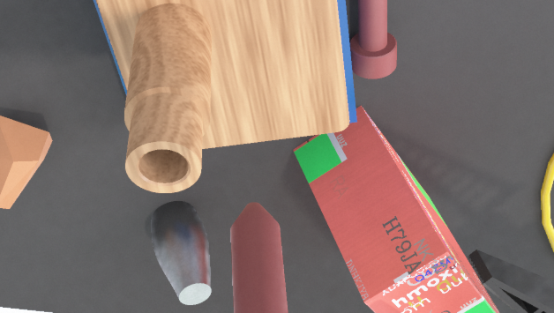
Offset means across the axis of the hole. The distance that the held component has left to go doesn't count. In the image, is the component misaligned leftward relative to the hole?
No
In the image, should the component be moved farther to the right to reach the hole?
No
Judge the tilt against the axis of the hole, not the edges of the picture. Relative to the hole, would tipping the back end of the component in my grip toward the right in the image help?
No
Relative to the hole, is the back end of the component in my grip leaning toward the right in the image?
Yes
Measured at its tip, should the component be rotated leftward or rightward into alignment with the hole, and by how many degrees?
Rightward, 2°
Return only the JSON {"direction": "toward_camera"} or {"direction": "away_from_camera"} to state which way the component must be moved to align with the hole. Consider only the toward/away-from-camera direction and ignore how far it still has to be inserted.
{"direction": "away_from_camera"}
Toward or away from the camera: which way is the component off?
Toward the camera
